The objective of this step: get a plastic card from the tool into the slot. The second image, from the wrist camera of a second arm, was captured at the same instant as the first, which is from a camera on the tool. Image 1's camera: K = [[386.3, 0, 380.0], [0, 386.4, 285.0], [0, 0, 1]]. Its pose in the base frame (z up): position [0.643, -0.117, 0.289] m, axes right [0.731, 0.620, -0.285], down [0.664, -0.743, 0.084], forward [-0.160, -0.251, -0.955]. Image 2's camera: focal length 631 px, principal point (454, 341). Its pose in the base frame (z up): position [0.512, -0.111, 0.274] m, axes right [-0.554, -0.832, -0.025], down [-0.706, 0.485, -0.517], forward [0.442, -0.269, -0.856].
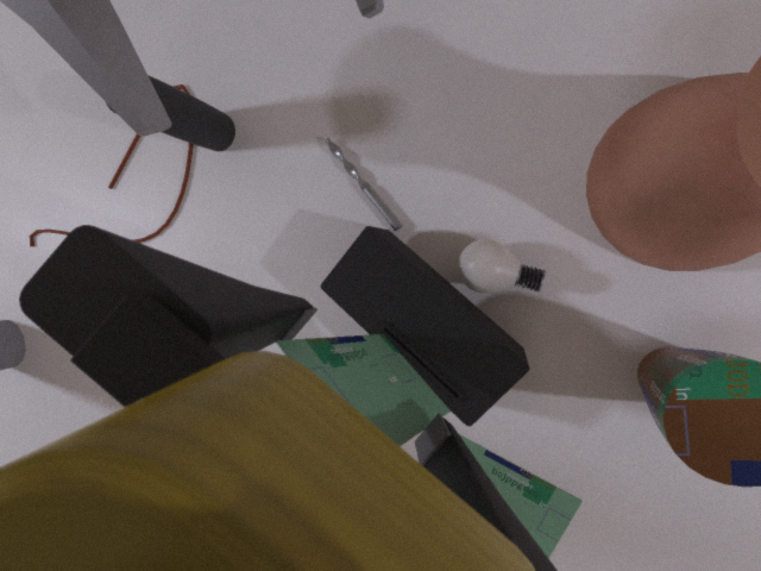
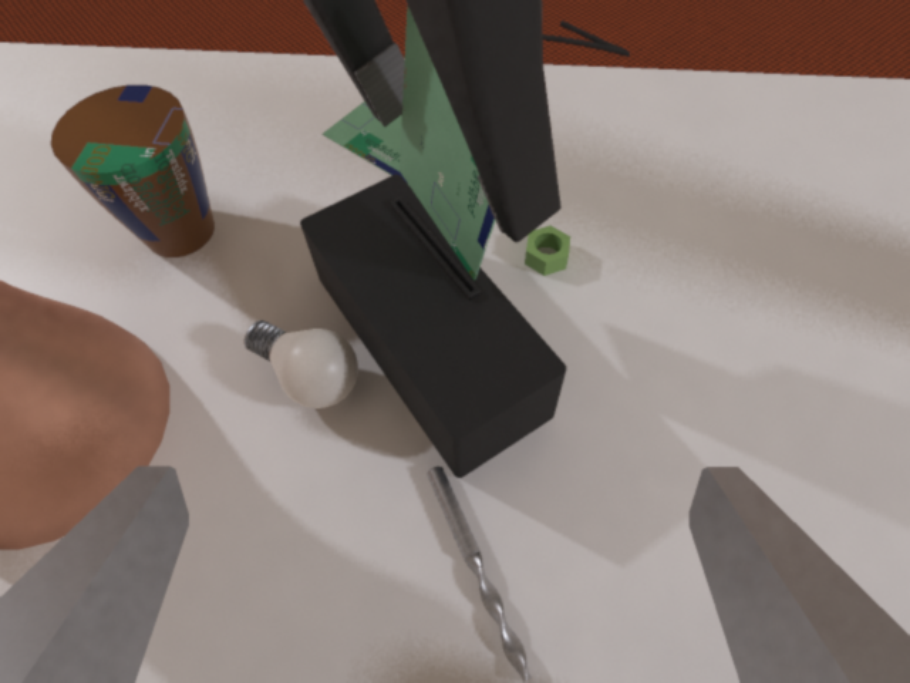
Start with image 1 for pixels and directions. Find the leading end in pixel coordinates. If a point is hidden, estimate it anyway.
(414, 371)

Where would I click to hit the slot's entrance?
(420, 361)

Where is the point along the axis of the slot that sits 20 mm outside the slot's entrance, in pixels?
(412, 372)

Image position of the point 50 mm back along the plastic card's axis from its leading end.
(369, 384)

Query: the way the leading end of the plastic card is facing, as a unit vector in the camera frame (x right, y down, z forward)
[0.46, 0.08, 0.89]

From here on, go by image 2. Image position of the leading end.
(436, 223)

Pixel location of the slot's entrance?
(433, 243)

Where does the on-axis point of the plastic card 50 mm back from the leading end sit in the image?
(450, 142)

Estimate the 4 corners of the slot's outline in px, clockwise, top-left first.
(395, 202), (399, 200), (474, 288), (469, 291)

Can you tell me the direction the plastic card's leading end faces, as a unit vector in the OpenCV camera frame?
[-0.11, 0.33, 0.94]

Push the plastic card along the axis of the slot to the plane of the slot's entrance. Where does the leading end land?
(437, 239)

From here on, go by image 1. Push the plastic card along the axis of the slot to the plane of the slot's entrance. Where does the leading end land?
(418, 366)

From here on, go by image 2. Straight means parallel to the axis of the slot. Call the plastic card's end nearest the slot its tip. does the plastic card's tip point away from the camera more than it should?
yes

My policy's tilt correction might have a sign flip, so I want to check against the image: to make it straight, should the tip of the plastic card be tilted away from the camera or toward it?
The tip should be tilted toward the camera.

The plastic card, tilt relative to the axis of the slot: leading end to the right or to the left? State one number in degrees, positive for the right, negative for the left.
-7

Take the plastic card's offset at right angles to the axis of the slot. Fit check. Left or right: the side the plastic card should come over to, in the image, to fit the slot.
Left

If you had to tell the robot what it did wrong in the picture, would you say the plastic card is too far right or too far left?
I'd say it's too far right.

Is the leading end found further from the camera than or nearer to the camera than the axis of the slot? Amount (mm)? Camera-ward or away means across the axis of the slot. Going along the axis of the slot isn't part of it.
further, 2 mm

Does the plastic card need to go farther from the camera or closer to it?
Closer to the camera, by 2 mm.

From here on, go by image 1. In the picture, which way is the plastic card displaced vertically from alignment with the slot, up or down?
Down
